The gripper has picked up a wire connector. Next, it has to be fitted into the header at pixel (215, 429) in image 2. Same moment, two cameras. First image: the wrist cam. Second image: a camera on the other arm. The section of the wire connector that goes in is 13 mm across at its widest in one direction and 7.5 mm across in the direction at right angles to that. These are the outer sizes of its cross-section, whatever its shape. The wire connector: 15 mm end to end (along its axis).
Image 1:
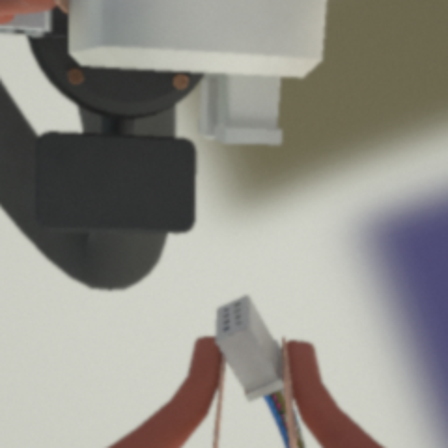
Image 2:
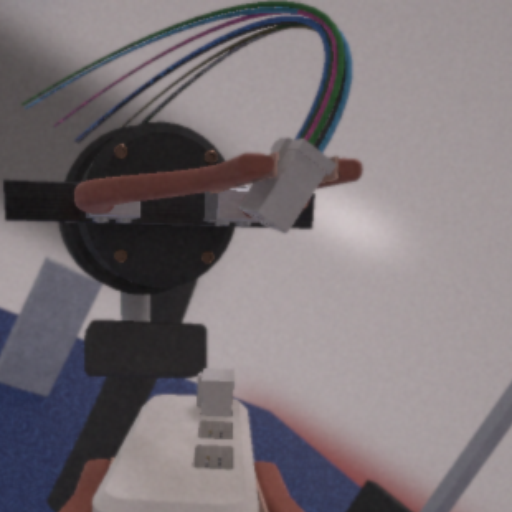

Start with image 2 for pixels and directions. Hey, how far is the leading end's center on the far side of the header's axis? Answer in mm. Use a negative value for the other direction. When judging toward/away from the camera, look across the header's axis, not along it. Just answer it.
-4.3
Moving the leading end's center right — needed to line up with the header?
no
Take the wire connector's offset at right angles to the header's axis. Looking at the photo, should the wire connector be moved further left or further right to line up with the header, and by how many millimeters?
Further left, 7.6 mm
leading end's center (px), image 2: (261, 220)
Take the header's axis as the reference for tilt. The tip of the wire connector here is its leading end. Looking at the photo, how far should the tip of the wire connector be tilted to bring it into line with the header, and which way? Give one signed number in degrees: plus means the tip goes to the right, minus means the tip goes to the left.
31°
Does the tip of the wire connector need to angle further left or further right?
Further right
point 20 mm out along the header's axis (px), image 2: (219, 342)
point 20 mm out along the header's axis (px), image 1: (205, 191)
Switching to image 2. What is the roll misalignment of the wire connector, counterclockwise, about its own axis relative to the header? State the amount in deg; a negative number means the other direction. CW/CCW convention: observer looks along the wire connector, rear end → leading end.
19
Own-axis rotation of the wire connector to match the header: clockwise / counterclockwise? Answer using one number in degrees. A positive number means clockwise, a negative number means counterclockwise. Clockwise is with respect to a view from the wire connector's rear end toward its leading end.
19
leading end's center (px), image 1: (232, 316)
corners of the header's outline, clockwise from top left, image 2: (199, 420), (232, 421), (233, 439), (196, 438)
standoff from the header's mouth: 45.6 mm
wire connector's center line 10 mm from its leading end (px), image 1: (254, 354)
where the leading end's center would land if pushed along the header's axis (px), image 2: (249, 437)
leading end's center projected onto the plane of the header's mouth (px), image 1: (243, 73)
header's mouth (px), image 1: (208, 72)
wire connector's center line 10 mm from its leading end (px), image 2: (290, 174)
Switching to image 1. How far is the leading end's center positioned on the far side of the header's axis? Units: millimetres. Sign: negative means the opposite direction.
6.4
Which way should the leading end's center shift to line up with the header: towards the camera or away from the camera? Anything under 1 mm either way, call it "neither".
towards
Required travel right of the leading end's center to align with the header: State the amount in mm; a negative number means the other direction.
-5.9
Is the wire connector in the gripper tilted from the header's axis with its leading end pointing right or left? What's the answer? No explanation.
left
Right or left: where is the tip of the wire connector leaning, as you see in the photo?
left
